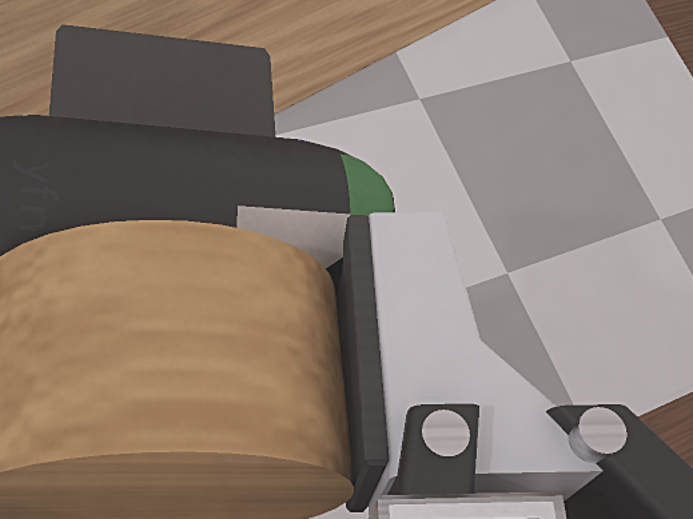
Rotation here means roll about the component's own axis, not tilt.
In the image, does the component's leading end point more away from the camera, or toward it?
Away
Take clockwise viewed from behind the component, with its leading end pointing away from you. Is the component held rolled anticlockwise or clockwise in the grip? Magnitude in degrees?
Clockwise, 12°
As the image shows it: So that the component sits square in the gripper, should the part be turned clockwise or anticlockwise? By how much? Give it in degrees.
Anticlockwise, 12°
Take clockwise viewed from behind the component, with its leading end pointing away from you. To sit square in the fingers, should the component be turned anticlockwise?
Yes
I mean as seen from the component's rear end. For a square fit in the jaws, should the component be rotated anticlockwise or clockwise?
Anticlockwise
